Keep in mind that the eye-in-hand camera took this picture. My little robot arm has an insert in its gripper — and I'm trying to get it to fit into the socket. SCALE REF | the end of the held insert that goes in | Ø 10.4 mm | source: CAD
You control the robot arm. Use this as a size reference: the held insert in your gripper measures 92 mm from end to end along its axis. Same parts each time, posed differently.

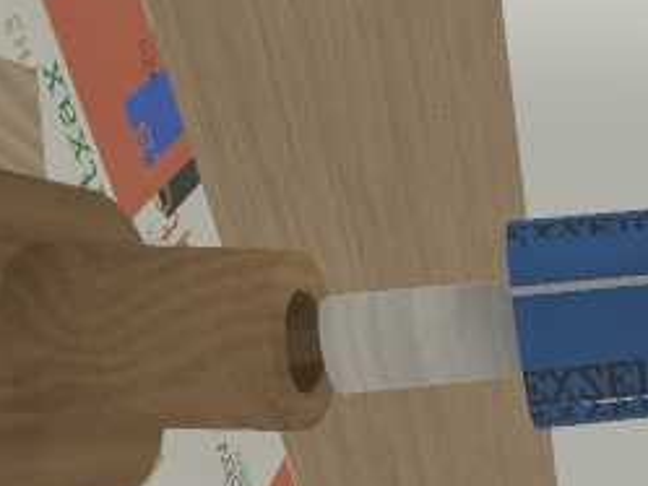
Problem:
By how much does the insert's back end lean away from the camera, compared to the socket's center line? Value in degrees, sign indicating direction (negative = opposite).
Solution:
+7

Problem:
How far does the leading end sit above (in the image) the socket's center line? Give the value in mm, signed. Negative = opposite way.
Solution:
-0.3
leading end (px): (332, 345)
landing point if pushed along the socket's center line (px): (292, 344)
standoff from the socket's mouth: 4.2 mm

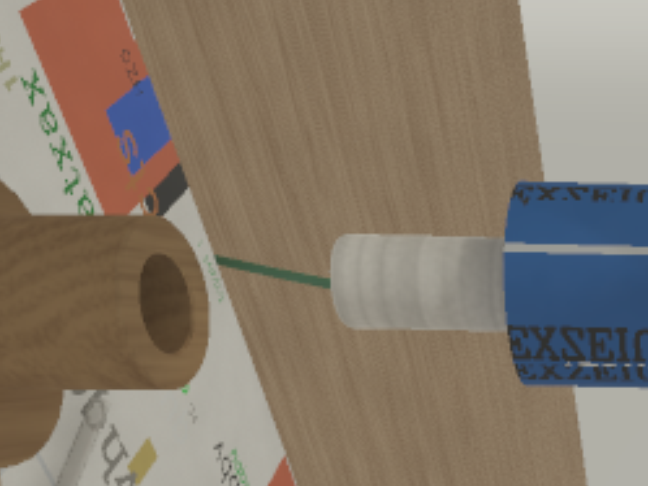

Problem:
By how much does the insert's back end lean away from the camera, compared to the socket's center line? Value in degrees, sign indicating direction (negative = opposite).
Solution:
+1

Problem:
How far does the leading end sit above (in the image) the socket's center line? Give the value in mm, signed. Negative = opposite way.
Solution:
+2.5
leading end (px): (346, 281)
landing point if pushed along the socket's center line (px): (155, 281)
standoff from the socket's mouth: 21.6 mm

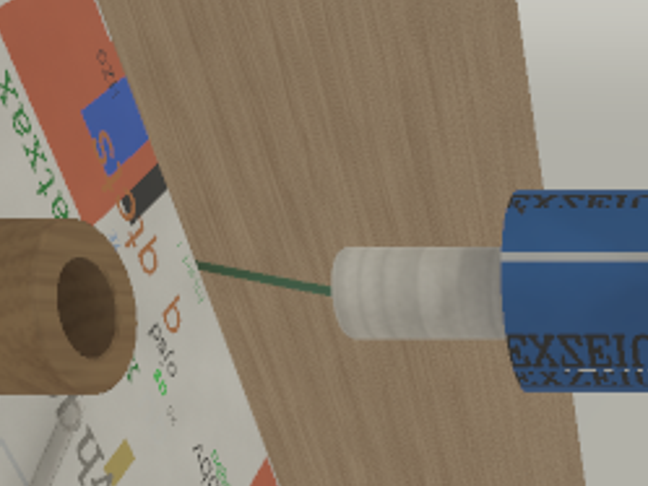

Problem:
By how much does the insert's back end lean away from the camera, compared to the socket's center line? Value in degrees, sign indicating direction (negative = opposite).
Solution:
0

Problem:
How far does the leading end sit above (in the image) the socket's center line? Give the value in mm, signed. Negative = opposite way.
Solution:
+1.6
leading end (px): (348, 293)
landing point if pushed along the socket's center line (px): (86, 293)
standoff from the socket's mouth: 29.8 mm

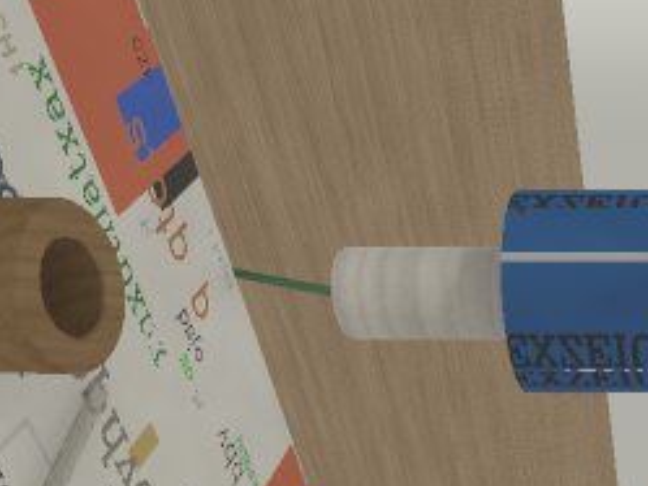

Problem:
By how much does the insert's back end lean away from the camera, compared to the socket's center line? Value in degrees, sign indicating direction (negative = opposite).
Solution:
+2

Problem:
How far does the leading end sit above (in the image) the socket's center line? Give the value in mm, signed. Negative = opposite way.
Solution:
0.0
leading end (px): (348, 293)
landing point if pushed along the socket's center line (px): (75, 287)
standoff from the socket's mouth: 31.7 mm

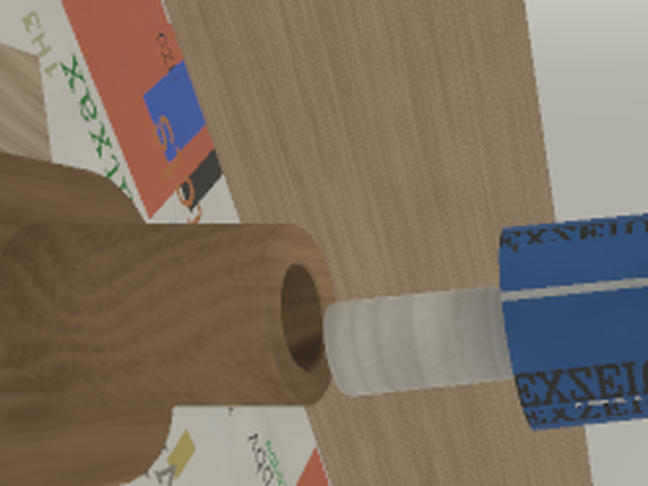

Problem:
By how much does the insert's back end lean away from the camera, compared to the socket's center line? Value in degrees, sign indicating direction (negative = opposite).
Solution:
+4

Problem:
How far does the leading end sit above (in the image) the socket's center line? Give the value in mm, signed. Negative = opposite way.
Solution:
-3.6
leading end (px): (339, 350)
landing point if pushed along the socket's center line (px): (310, 350)
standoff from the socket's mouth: 3.3 mm

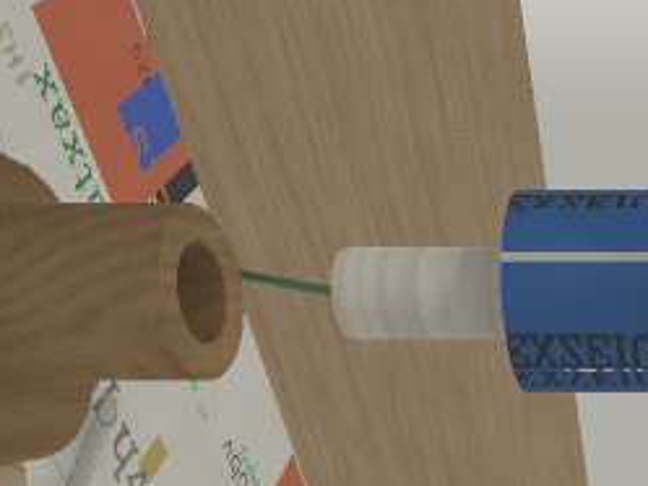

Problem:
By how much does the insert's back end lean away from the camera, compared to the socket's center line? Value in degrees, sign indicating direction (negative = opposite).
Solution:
0

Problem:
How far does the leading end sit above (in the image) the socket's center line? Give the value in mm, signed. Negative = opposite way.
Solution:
0.0
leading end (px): (348, 293)
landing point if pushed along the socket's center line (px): (204, 293)
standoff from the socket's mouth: 16.4 mm
